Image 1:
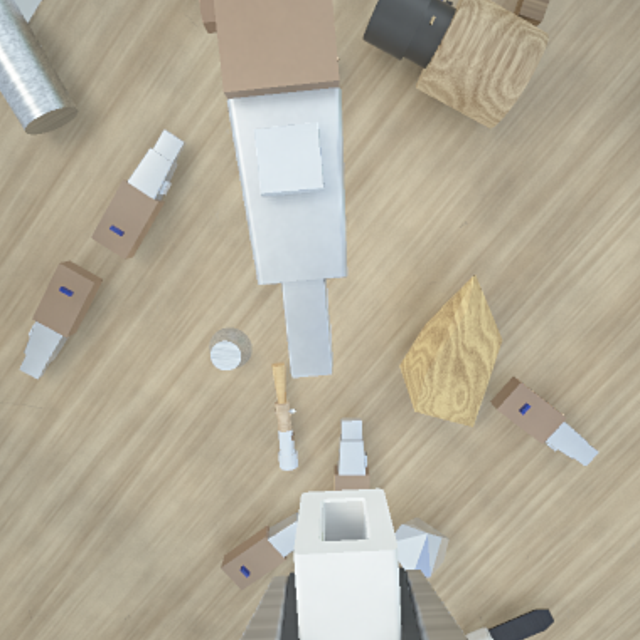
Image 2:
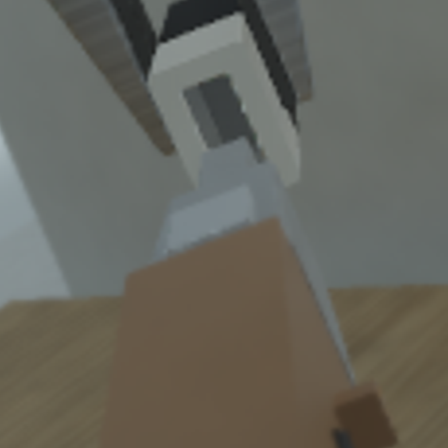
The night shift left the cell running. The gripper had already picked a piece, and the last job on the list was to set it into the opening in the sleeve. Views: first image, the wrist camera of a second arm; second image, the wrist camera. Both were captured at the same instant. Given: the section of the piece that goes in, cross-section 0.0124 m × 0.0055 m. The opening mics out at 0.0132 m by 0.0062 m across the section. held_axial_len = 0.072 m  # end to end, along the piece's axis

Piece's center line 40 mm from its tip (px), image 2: [253, 395]
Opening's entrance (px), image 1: [343, 517]
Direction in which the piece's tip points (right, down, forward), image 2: [-0.01, -0.18, 0.98]
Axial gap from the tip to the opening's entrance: 21.9 mm
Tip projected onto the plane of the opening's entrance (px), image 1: [323, 517]
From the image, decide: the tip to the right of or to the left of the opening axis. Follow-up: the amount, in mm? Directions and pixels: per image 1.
Left, 3.0 mm
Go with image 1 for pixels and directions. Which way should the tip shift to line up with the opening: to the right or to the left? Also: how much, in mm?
Right, 3.0 mm
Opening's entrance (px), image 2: [224, 129]
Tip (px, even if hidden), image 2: [244, 192]
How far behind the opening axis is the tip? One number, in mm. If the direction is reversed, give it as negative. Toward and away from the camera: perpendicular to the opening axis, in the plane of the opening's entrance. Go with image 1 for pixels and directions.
0.3
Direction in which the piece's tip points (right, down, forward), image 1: [0.09, 0.99, 0.11]
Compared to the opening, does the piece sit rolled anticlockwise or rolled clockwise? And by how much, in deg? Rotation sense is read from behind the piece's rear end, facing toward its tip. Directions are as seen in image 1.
Clockwise, 1°
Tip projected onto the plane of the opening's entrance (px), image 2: [247, 122]
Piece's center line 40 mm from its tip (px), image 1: [285, 72]
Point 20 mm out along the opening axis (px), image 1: [336, 381]
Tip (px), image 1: [314, 368]
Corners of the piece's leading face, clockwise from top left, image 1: [298, 364], [333, 361], [332, 374], [292, 377]
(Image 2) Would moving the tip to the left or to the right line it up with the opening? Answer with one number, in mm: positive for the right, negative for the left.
-2.8
